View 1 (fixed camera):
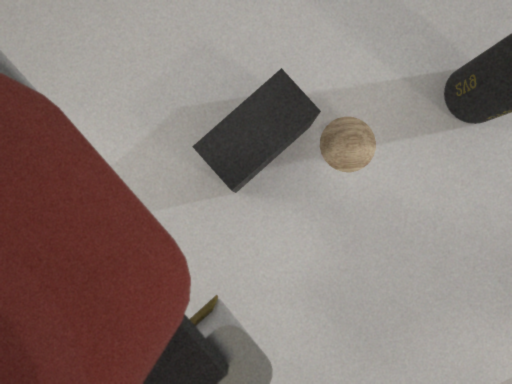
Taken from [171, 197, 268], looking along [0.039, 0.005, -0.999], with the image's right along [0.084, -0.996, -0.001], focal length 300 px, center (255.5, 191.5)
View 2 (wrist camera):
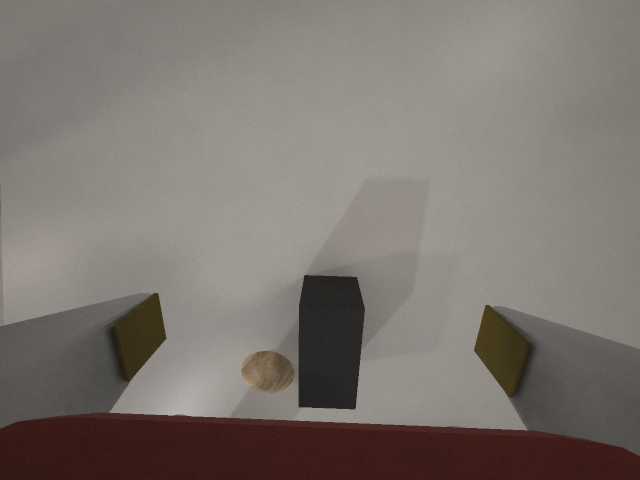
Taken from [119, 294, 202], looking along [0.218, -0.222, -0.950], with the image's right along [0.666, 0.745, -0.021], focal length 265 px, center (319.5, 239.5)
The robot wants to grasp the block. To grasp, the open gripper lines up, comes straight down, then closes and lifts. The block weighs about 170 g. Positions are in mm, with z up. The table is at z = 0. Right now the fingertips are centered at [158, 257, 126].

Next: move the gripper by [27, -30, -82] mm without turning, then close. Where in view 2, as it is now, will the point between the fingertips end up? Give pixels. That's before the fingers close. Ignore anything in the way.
[315, 300]

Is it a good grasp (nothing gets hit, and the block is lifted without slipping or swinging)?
Yes.
